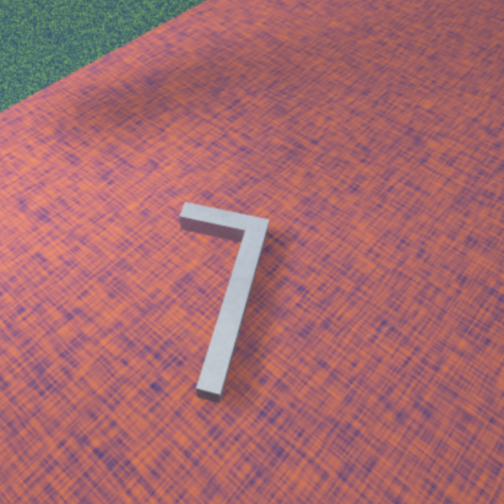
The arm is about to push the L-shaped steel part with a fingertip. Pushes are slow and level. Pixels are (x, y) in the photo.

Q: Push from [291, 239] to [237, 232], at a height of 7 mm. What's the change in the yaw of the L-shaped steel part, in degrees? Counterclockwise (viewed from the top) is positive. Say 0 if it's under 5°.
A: 18
